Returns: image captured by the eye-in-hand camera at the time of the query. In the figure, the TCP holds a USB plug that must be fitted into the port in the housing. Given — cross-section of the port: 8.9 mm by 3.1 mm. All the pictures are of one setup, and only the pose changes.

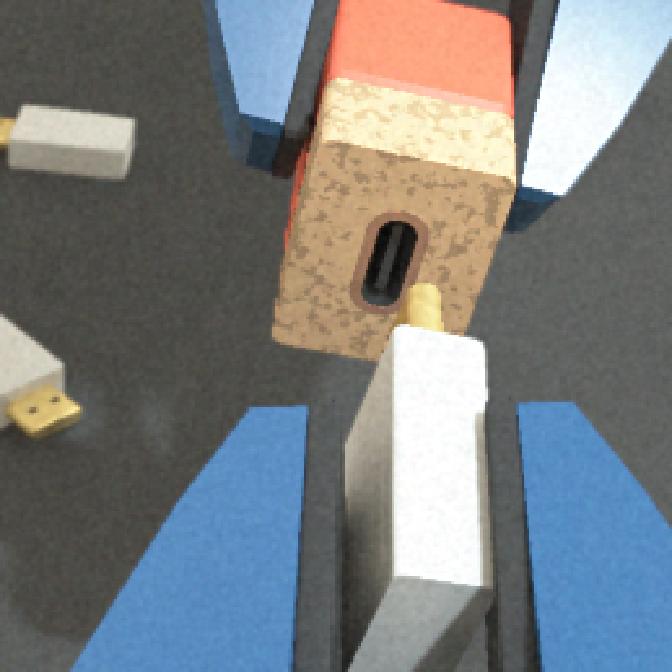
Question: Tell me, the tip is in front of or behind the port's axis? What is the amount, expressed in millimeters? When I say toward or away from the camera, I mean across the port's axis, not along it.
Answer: 0.4 mm in front

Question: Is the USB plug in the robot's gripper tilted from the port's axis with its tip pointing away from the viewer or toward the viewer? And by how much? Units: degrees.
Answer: 1 deg toward
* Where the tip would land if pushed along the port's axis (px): [414, 262]

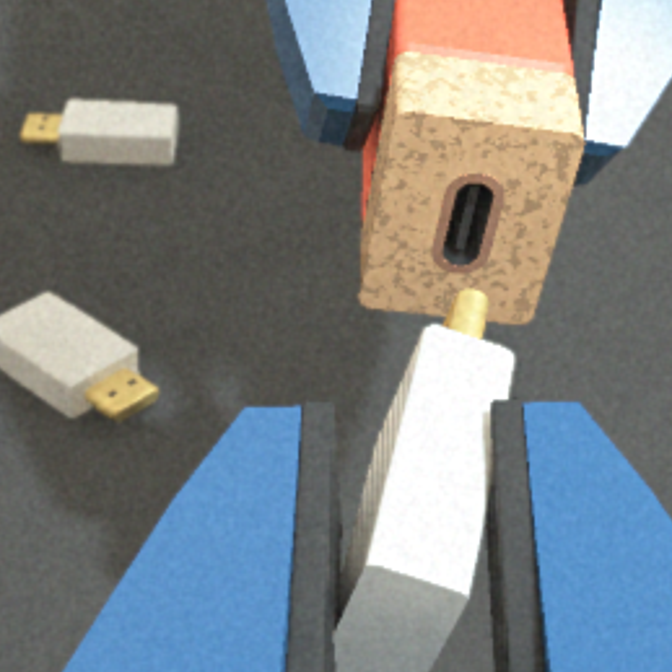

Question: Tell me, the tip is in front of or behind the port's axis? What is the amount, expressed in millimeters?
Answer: 1.7 mm in front

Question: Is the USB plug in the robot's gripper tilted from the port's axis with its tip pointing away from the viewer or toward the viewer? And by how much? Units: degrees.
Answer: 2 deg away
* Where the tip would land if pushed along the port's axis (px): [454, 209]

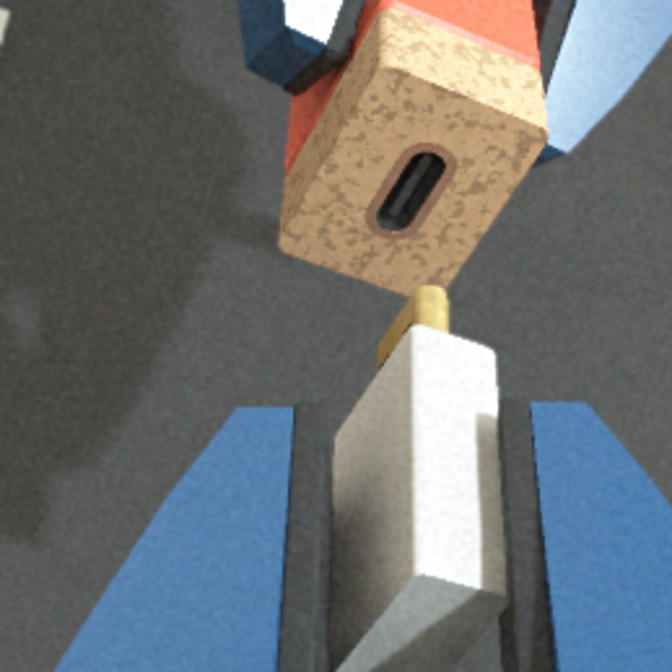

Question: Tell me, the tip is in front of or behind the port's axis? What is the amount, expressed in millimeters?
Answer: 0.1 mm behind

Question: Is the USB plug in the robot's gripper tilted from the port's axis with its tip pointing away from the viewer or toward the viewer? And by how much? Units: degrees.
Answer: 0 deg
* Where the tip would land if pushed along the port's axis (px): [409, 193]

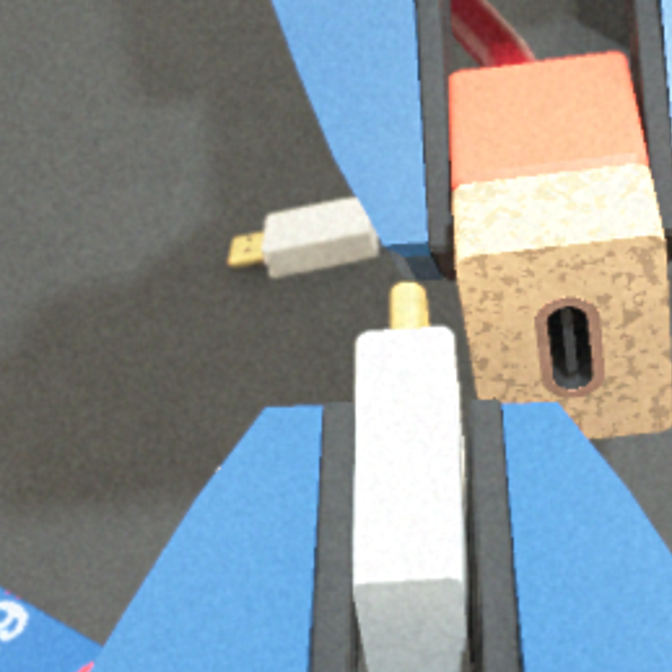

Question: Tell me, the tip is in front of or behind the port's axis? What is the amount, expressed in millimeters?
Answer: 4.0 mm in front

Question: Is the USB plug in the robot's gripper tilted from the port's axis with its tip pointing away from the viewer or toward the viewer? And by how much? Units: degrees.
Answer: 0 deg
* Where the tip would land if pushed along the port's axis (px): [411, 320]

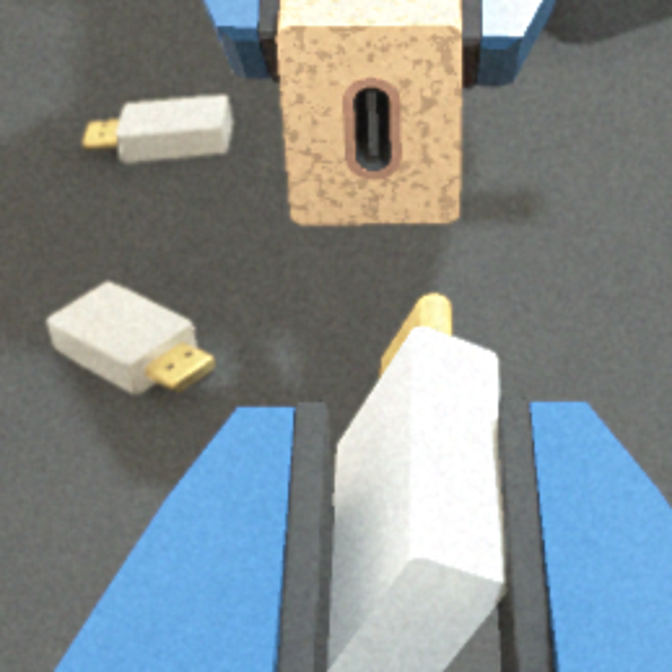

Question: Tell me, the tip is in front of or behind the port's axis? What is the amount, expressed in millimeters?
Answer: 1.5 mm behind

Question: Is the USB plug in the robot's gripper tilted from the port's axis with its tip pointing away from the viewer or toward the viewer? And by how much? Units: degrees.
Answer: 4 deg away
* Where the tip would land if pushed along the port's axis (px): [412, 144]
